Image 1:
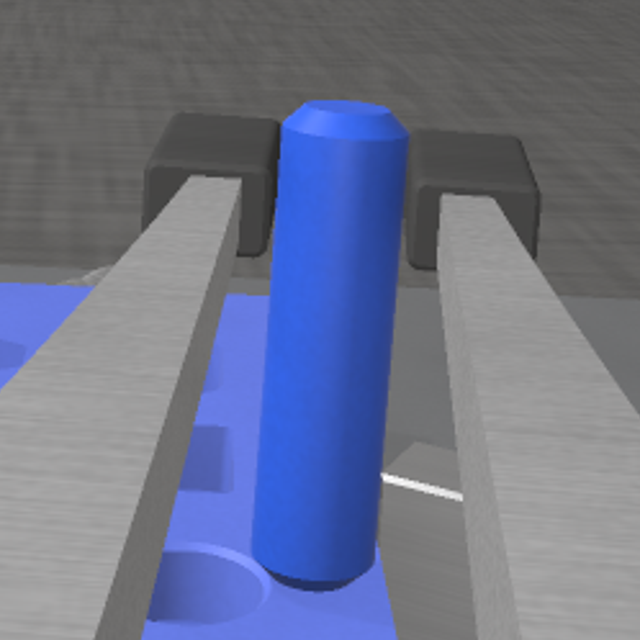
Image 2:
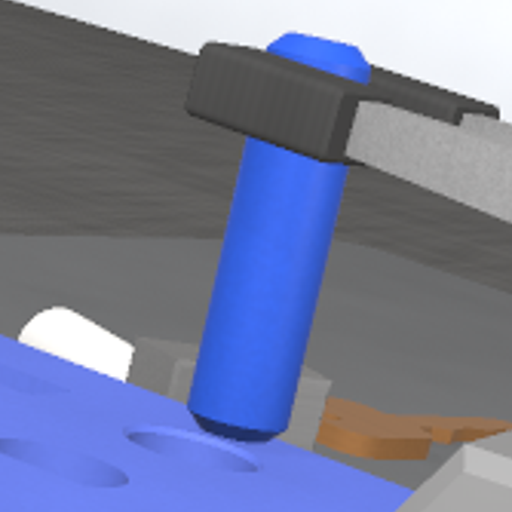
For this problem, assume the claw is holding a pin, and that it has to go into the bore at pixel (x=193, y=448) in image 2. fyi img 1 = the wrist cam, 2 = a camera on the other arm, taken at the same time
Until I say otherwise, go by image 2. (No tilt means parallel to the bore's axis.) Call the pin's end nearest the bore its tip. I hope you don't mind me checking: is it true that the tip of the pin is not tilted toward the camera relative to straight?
No

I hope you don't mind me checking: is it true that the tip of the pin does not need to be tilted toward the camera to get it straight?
Yes

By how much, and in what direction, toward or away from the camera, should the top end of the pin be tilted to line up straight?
2° toward the camera

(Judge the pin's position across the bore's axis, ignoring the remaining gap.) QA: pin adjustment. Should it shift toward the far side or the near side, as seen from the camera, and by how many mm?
Near side, 10.6 mm

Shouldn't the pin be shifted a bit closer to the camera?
Yes

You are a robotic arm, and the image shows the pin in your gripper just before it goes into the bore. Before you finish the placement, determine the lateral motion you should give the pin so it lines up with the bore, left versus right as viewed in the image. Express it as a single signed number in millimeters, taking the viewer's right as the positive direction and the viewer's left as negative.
-3.6 mm

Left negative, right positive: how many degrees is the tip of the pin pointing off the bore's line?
2°

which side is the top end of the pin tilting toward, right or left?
left
